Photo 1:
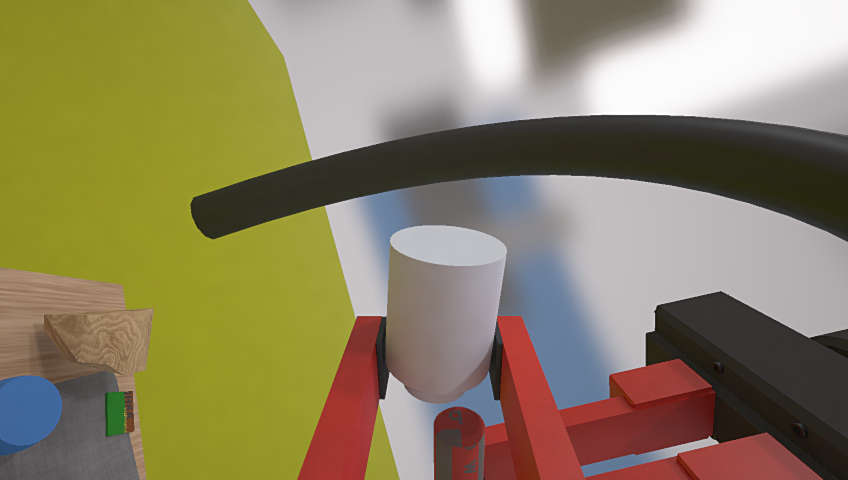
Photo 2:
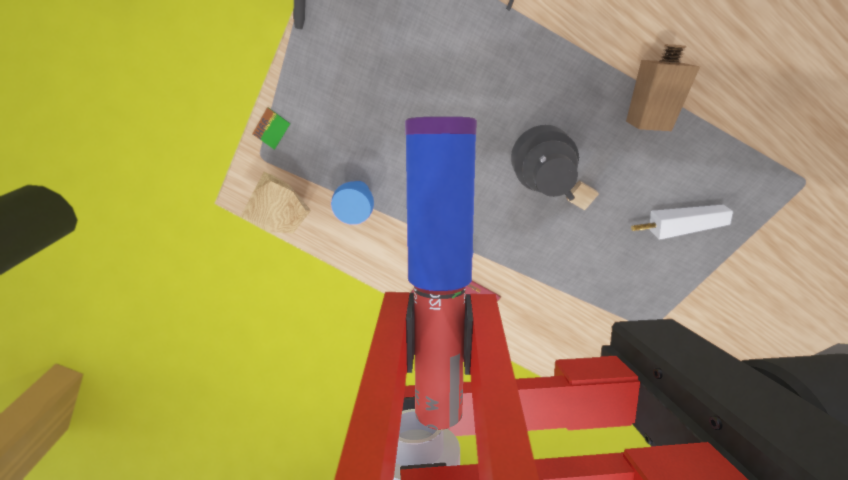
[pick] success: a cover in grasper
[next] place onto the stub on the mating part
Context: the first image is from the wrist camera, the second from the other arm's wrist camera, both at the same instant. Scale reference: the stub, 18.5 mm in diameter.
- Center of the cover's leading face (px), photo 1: (434, 381)
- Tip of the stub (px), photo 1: (459, 421)
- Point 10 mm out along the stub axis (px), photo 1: (459, 398)
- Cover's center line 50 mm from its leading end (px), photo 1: (447, 255)
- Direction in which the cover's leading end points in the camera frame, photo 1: [-0.07, 0.94, 0.33]
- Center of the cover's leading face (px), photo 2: (415, 424)
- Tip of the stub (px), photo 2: (438, 416)
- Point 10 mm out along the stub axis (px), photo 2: (438, 438)
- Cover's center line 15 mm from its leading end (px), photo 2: (415, 457)
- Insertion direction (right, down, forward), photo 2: [0.00, -0.97, -0.23]
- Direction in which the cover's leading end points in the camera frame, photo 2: [-0.01, -0.99, -0.15]
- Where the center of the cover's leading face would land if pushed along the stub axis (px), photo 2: (414, 403)
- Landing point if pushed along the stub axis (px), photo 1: (434, 403)
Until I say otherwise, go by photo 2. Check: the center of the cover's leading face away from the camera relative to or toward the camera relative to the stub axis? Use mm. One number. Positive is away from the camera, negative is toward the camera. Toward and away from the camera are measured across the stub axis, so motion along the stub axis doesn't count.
7.9
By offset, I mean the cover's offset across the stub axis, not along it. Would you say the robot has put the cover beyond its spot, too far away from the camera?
Yes
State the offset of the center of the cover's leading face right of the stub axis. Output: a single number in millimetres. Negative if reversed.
-9.6
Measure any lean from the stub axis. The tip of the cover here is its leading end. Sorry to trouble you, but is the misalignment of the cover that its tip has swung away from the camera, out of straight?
Yes
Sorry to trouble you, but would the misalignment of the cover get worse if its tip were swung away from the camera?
Yes
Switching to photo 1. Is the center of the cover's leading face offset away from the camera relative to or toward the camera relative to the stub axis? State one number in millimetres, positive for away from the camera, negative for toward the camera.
8.6
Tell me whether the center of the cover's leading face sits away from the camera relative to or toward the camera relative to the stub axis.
Away
